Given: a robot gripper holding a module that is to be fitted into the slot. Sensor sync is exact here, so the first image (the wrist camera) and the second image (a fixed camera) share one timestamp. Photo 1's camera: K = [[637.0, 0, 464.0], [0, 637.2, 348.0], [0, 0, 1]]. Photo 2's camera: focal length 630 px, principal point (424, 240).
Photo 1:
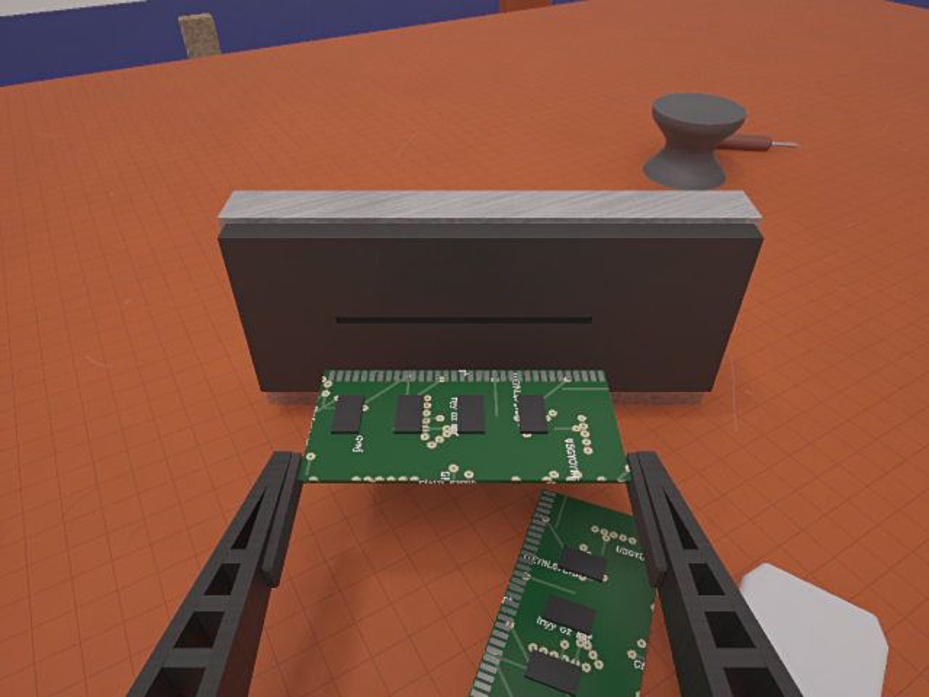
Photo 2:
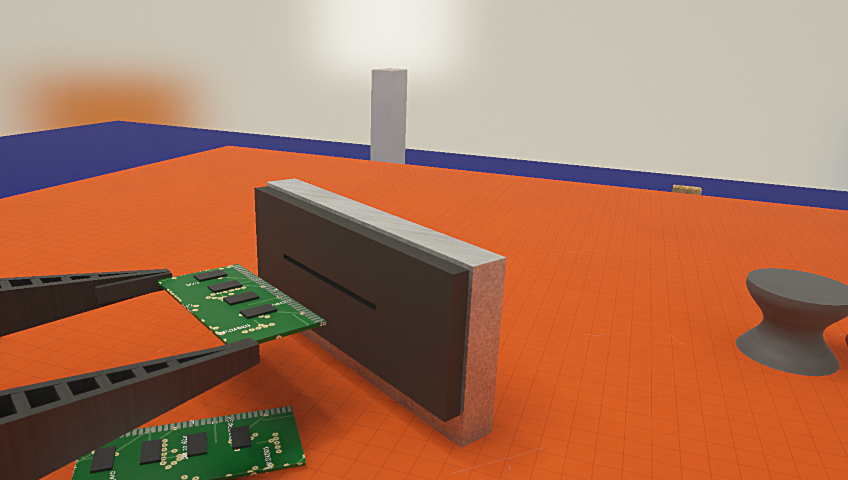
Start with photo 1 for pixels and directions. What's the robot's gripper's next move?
It's lined up and straight, so slide it straight in.
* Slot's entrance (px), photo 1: (464, 320)
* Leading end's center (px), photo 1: (464, 372)
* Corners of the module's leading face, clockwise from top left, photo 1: (330, 369), (598, 369), (597, 374), (331, 374)
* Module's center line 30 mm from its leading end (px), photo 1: (464, 467)
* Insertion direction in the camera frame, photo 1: [0.00, -0.64, 0.77]
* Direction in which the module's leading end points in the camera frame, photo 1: [0.00, -0.64, 0.77]
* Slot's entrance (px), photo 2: (325, 279)
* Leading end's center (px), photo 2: (278, 290)
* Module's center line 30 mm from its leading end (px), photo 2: (201, 309)
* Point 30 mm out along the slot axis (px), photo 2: (256, 296)
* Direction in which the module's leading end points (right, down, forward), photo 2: [0.76, -0.17, 0.62]
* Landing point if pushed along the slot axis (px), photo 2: (325, 279)
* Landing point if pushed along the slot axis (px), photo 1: (464, 320)
